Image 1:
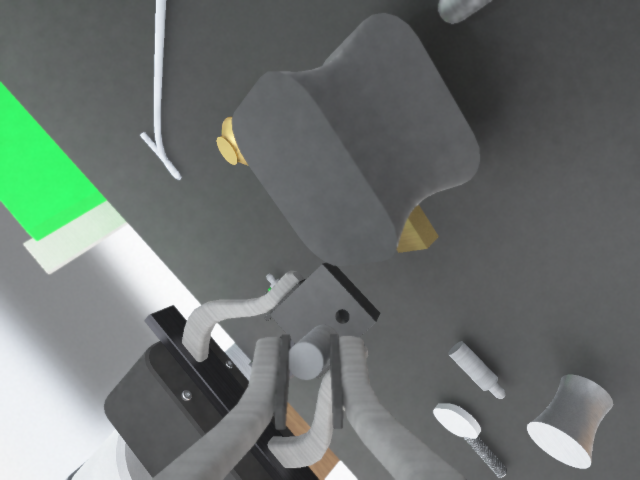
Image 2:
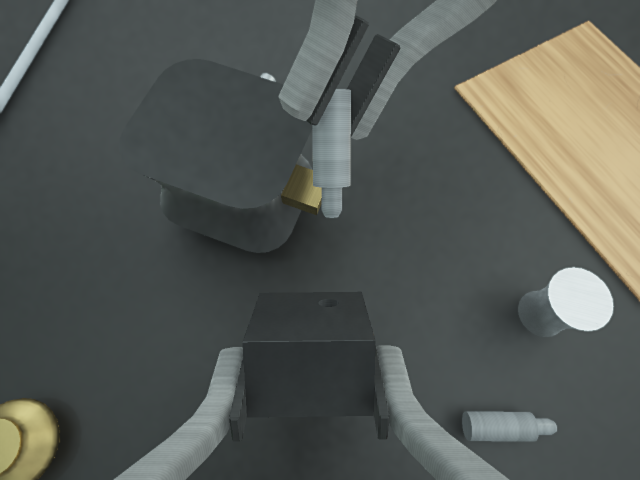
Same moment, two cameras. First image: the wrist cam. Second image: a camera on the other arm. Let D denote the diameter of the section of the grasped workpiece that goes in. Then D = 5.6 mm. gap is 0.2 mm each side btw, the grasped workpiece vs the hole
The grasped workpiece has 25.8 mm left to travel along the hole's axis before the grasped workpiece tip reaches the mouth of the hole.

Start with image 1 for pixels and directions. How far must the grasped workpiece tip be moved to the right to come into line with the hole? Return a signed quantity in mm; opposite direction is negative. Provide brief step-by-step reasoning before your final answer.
Tip at (329, 334), hole at (342, 316)
Gap along the axis ≈ 25.8 mm
Pushed straight in, it lands at (342, 319)
Its miss has a component of 0.1 px to the left
Scale that way ≈ 2.45 px/mm
Offset = 0.1 / 2.45 = 0.0 mm
=> 0.0
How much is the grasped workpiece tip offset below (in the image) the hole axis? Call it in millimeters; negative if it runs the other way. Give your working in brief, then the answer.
Tip at (329, 334), hole at (342, 316)
Gap along the axis ≈ 25.8 mm
Pushed straight in, it lands at (342, 319)
Its miss has a component of 3.5 px toward the bottom of the picture
Scale that way ≈ 2.48 px/mm
Offset = 3.5 / 2.48 = 1.4 mm
=> 1.4
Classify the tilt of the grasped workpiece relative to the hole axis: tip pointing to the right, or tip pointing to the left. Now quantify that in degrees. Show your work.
Tip at (329, 334)
30 mm back along its center line: (307, 358)
If it were straight, that would be at (307, 358)
The difference has a component of 0.0 px to the right
At about 3.55 px/mm, that's 0.0 / 3.55 = 0.0 mm
Its rear end leans asin(0.0 / 30) = 0° that way
=> 0°
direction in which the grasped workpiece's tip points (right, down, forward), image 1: [0.22, 0.00, 0.97]
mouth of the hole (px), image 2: (328, 302)
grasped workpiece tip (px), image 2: (331, 216)
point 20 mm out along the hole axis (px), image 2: (328, 236)
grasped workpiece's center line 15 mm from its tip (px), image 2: (331, 160)
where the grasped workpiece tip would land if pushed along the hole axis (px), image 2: (331, 304)
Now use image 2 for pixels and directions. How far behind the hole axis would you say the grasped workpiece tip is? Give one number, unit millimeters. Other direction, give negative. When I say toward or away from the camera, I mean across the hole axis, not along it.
-1.0
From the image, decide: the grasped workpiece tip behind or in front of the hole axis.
in front
